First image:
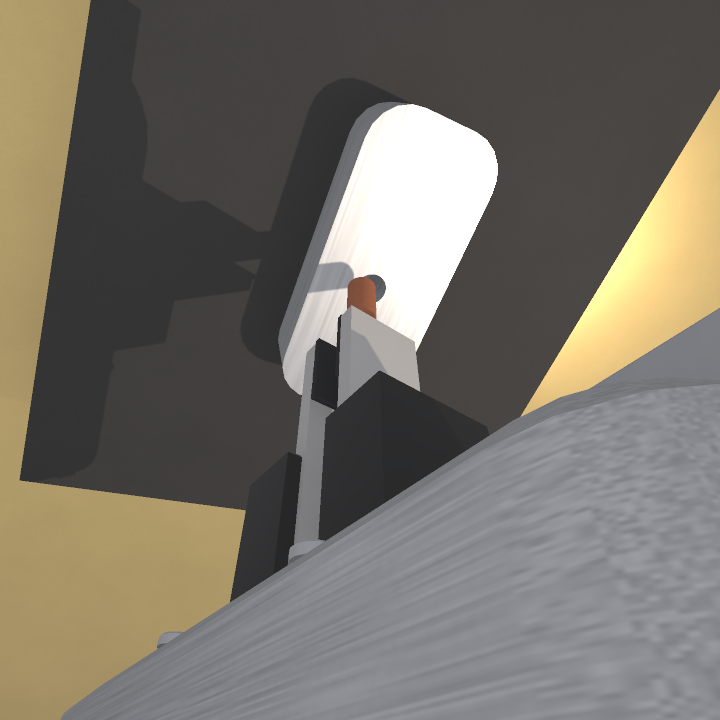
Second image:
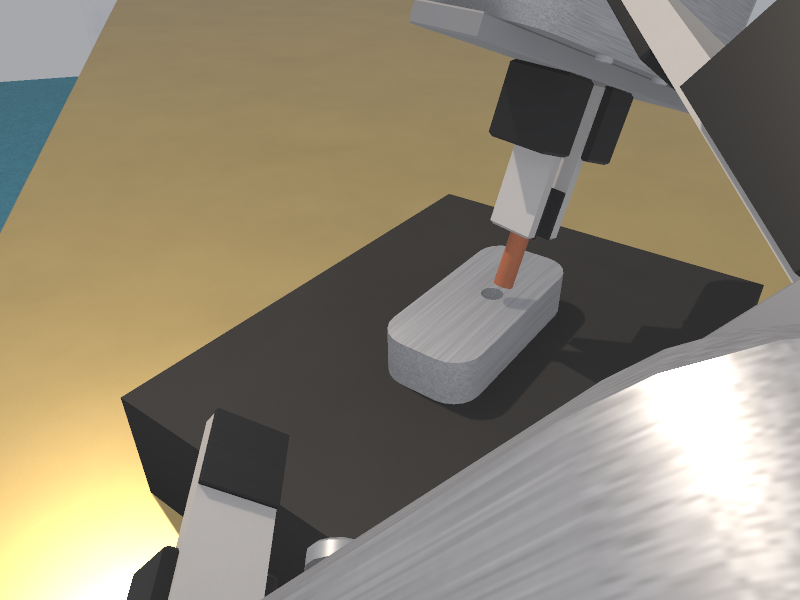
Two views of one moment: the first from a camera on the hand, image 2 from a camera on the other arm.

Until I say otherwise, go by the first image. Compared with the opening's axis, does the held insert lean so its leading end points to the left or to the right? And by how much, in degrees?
12° right
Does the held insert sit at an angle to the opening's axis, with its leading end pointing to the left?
no
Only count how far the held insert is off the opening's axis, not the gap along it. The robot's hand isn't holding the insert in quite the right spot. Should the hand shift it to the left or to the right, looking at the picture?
It should shift it to the right.
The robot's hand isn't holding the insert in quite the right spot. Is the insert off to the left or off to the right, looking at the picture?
It's off to the left.
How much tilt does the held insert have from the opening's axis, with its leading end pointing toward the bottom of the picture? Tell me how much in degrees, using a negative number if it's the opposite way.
-16
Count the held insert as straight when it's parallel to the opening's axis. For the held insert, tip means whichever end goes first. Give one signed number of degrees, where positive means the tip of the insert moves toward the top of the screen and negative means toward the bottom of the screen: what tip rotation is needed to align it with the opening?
-16
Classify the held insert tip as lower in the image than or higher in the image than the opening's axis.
higher
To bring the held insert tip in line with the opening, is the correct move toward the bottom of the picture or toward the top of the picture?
down
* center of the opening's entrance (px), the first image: [370, 289]
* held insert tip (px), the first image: [361, 288]
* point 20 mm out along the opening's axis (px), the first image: [391, 321]
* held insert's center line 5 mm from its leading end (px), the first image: [361, 301]
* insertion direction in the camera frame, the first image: [-0.21, -0.47, 0.86]
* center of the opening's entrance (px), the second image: [492, 293]
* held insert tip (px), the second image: [503, 284]
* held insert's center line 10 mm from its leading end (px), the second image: [512, 257]
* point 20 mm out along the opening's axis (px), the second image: [496, 243]
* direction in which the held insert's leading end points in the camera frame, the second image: [-0.26, 0.91, 0.33]
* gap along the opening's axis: 5.9 mm
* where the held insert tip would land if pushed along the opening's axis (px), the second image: [501, 299]
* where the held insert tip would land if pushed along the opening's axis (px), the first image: [356, 280]
